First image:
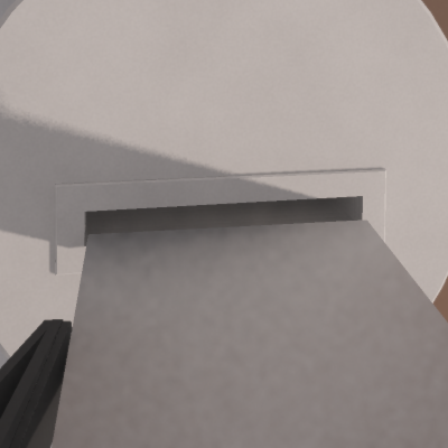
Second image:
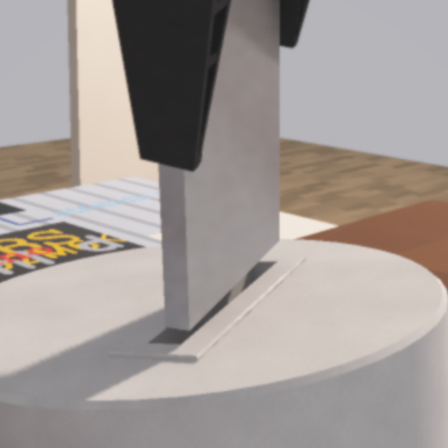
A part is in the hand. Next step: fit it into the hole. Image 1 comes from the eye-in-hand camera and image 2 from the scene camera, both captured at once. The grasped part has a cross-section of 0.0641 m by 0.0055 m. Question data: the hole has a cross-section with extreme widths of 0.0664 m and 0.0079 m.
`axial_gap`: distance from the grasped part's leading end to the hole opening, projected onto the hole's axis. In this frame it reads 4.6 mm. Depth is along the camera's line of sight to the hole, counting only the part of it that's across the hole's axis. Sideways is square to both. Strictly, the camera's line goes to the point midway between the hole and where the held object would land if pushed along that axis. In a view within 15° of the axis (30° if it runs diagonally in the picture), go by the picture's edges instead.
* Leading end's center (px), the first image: (232, 238)
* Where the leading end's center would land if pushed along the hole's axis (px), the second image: (230, 297)
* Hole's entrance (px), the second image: (220, 297)
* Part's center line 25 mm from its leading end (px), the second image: (227, 178)
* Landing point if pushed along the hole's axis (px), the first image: (228, 231)
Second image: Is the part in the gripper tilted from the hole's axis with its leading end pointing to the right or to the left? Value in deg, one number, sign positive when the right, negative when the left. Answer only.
-4
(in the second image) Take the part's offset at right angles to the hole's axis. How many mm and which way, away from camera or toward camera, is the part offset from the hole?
1.3 mm toward the camera.
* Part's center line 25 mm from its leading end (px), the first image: (249, 293)
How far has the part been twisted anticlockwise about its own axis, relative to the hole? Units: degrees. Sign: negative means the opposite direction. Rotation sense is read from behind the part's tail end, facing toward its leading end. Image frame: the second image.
0
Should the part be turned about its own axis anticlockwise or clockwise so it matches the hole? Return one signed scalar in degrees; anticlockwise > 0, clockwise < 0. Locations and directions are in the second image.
0
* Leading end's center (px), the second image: (229, 279)
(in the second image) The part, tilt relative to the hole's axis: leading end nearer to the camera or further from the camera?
Further
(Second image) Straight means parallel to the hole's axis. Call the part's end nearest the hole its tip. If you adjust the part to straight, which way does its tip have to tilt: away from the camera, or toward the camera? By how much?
Toward the camera, 5 degrees
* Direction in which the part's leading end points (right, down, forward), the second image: [0.02, 0.94, 0.35]
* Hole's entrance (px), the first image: (230, 219)
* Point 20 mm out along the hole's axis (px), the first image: (247, 249)
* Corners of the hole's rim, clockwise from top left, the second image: (147, 343), (250, 261), (277, 261), (181, 344)
